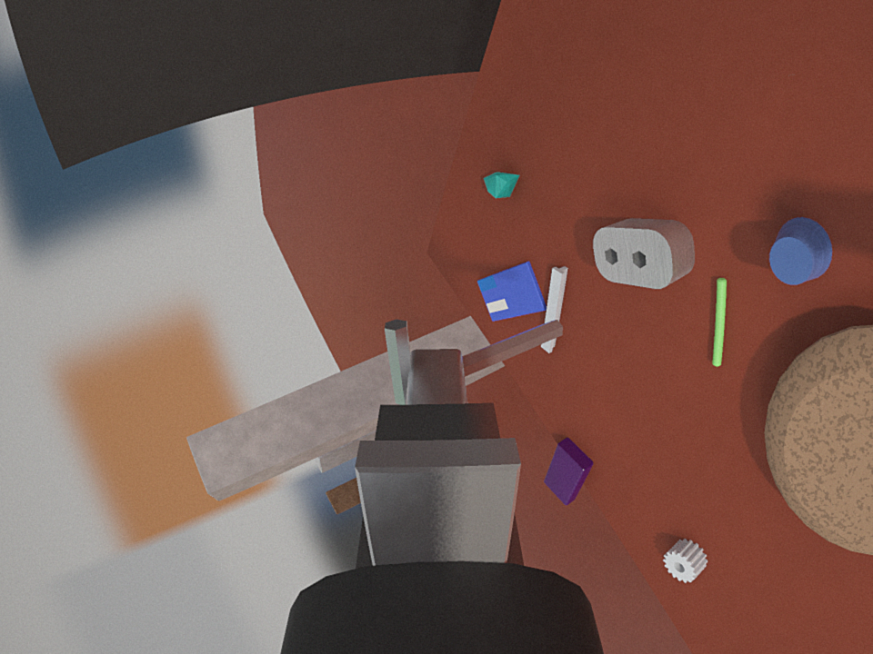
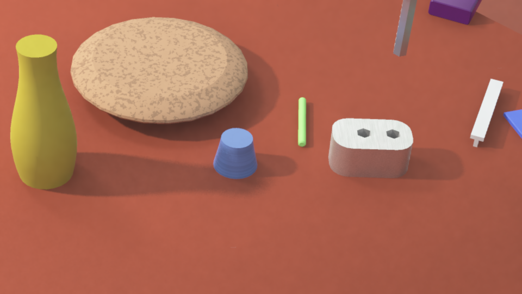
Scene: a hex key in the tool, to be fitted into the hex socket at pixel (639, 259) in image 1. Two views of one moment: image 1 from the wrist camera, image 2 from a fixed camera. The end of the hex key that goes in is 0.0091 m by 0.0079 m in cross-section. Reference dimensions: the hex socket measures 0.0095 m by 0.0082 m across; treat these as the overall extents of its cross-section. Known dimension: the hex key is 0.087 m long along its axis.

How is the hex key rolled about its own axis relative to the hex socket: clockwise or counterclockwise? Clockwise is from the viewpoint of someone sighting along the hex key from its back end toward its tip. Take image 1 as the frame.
clockwise
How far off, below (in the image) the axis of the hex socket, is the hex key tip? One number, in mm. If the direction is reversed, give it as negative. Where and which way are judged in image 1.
12.0
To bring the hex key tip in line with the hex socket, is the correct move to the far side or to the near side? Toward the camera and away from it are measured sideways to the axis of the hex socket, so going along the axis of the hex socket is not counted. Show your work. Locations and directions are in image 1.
Image 1: tip at (557, 327), hex socket at (639, 259)
Image 2: tip at (399, 52), hex socket at (364, 132)
Let g be the gap along the axis, d the offset away from image 1's camera, and s the offset downward in image 1
s ≈ 12.0 mm
In image 1 it looks 48.8 mm out along the axis: 0.63 g + 0.77 d - 0.03 s = 48.8
In image 2 it looks 13.8 mm across the axis (right is positive): 0.79 d - 0.62 s = 13.8
Solving: g = 45.2 mm, d = 26.9 mm
Answer: near side
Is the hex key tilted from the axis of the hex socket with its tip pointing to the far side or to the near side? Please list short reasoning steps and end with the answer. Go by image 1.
If it were straight, the hex key would be seen about 52° from end-on
It's seen about 50° from end-on
Its back end leans 52 - 50 = 2° to the near side, so its tip points to the far side
Answer: far side
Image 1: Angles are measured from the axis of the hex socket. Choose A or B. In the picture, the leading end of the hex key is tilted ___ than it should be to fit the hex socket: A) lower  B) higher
A
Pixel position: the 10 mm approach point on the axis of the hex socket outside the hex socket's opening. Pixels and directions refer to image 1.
(627, 264)
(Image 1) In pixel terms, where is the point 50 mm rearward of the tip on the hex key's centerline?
(472, 362)
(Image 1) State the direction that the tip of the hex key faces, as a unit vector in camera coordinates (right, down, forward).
[0.85, -0.30, 0.43]
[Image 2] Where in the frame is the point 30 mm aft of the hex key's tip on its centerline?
(407, 12)
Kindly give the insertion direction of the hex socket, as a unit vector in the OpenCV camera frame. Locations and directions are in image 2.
[-0.06, 0.77, 0.63]
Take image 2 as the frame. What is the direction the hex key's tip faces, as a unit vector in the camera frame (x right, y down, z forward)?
[-0.07, 0.73, 0.68]
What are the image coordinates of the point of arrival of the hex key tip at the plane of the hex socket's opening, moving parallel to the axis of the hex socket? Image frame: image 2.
(389, 111)
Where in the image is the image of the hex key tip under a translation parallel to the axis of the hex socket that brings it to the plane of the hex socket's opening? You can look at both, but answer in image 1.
(615, 297)
